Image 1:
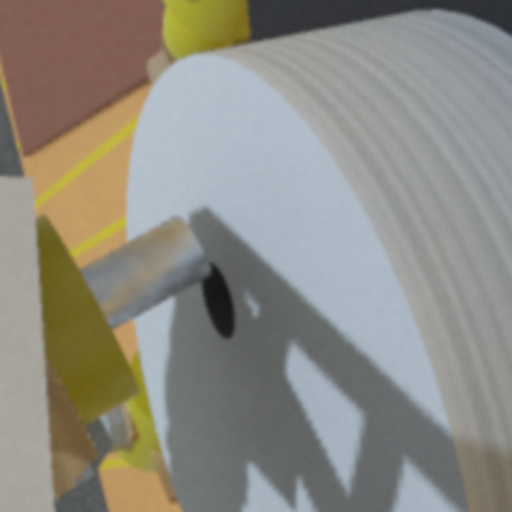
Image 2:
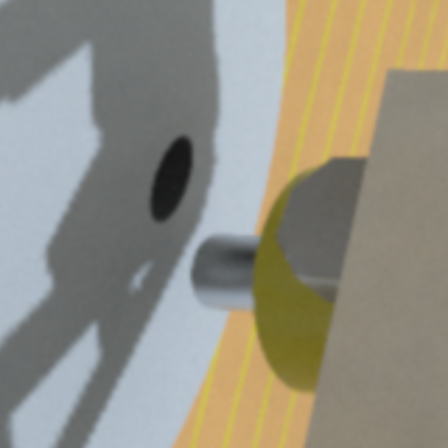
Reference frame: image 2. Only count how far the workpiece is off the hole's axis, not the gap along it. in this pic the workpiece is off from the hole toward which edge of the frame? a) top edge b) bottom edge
b
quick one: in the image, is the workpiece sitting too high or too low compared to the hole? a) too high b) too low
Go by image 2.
b
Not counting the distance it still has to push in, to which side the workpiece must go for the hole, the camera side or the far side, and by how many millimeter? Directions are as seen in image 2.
To the camera side, 6.3 mm.
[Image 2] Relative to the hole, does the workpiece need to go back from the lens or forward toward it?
Forward toward the lens, 6.3 mm.
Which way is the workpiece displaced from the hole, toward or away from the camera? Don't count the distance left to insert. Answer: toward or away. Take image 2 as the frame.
away
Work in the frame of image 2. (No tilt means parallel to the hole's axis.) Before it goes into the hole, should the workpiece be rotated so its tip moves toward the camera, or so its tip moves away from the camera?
It should be rotated so its tip moves toward the camera.
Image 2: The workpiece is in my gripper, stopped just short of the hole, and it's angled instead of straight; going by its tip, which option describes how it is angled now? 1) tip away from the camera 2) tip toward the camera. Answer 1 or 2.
1
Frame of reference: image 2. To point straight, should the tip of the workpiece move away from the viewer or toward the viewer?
toward
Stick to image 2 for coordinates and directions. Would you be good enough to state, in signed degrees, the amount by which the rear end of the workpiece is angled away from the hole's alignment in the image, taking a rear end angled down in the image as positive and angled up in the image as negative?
-11°
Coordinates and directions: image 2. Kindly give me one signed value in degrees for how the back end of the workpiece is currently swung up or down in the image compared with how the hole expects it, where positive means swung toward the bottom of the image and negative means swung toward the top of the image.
-11°
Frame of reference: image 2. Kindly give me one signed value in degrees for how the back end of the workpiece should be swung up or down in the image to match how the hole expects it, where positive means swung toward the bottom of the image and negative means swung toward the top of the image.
+11°
